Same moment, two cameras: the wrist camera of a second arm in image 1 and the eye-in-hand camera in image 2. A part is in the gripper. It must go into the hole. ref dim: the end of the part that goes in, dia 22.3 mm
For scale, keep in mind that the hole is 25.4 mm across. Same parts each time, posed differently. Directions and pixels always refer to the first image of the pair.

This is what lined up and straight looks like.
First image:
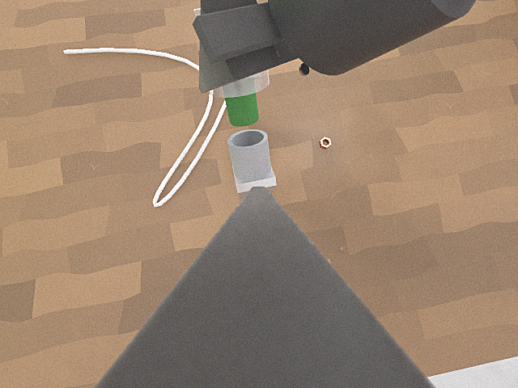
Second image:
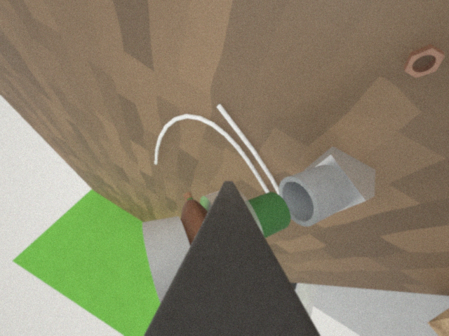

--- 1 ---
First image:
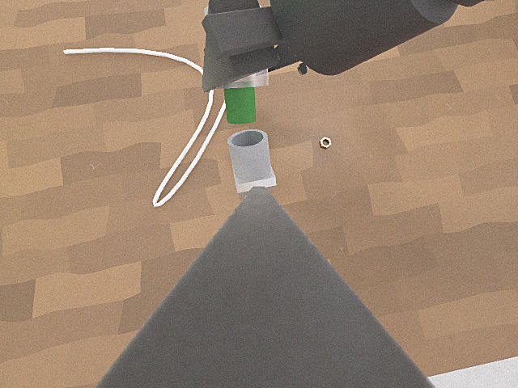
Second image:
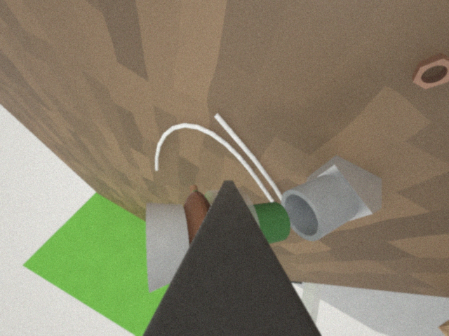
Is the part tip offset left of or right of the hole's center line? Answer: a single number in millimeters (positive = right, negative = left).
-2
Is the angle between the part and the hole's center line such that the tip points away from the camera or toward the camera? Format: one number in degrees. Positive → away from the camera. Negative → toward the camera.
-13.1
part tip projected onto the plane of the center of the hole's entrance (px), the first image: [244, 137]

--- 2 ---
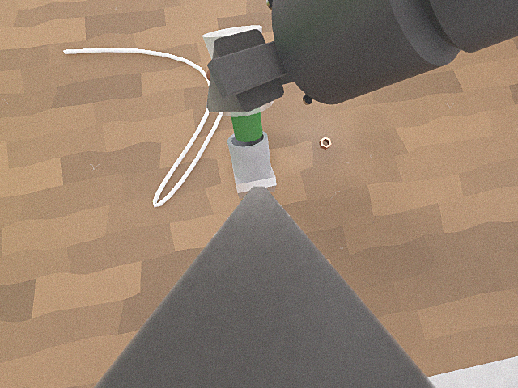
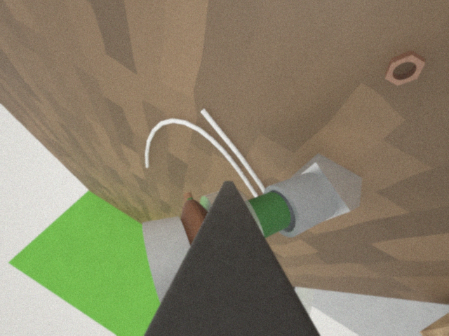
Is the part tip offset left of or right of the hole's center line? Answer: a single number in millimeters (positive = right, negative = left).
2
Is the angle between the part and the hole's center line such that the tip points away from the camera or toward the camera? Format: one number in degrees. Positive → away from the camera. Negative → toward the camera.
0.0
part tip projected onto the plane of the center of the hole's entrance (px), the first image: [249, 137]

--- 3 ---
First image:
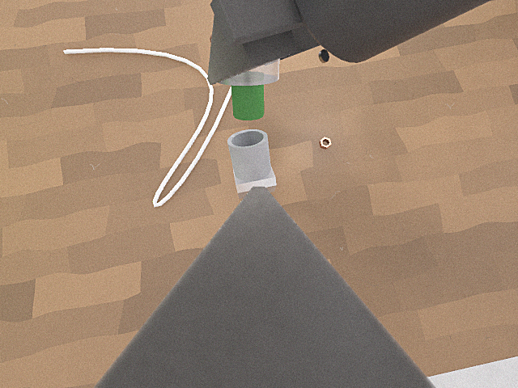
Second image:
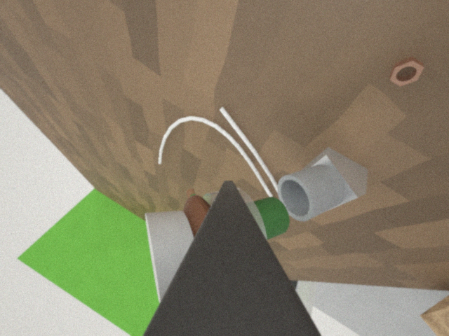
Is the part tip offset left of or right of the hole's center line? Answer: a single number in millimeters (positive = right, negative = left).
4
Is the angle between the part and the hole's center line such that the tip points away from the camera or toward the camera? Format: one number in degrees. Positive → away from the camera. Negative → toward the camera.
-4.0
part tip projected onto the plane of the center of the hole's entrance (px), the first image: [252, 140]

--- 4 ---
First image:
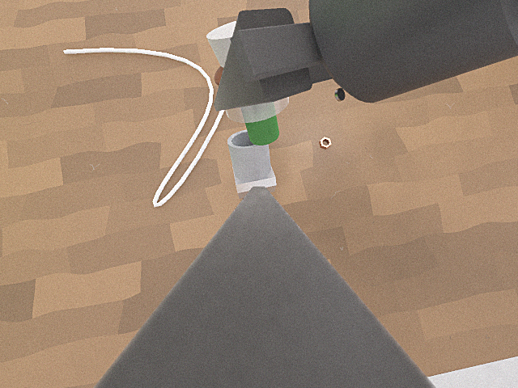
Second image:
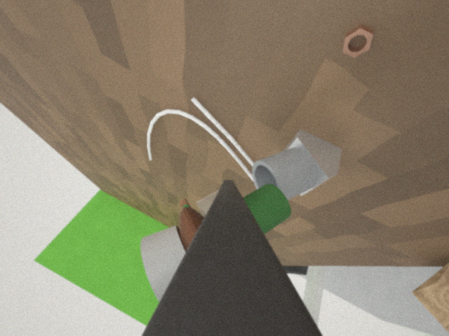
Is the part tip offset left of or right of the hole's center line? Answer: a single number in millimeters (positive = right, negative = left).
13
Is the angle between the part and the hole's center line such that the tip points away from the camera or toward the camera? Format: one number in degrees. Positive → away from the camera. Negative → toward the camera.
5.1
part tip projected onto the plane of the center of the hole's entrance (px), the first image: [265, 143]
